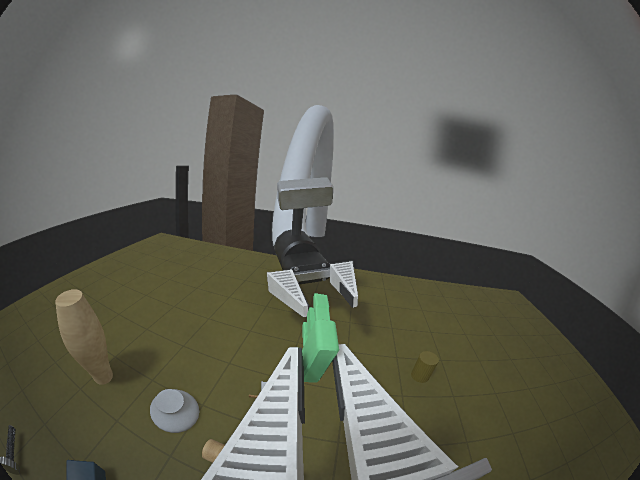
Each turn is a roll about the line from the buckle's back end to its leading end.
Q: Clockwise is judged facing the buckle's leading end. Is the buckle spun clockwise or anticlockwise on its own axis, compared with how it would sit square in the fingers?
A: Anticlockwise
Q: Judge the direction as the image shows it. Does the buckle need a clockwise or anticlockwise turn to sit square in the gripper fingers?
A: Anticlockwise
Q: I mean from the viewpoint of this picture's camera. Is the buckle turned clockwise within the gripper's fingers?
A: Yes
